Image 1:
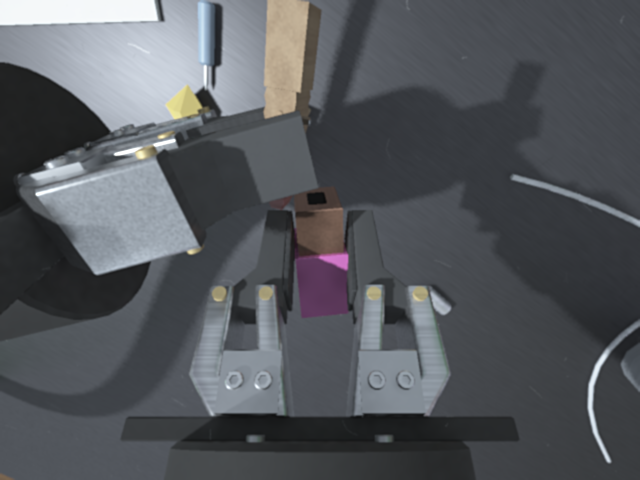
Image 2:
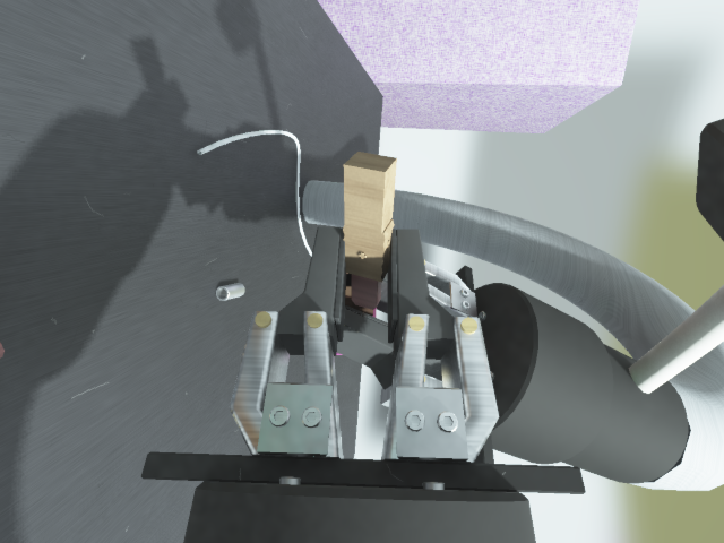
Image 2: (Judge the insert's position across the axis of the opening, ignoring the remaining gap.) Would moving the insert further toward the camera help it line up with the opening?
No
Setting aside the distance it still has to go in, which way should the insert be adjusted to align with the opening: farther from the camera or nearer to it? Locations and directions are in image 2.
Farther
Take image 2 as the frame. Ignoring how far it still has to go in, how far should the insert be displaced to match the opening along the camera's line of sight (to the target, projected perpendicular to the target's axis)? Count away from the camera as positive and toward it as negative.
+13.7 mm
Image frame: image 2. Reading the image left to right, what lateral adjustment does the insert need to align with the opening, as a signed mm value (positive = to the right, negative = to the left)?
-7.2 mm
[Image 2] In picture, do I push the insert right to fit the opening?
No
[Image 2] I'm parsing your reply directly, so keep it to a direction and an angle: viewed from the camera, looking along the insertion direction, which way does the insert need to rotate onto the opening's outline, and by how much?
counterclockwise 20°
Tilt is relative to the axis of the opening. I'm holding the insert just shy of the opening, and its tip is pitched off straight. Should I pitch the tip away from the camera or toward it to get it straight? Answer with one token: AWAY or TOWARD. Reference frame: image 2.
AWAY
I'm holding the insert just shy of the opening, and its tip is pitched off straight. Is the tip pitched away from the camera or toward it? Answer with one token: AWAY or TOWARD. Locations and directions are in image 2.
TOWARD
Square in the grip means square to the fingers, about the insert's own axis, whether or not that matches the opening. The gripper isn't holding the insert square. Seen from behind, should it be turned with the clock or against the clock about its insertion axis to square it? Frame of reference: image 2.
It should be turned against the clock.
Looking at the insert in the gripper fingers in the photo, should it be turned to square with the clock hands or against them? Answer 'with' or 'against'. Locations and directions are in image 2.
against
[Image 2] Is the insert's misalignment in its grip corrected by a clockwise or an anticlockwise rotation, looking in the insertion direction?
Anticlockwise
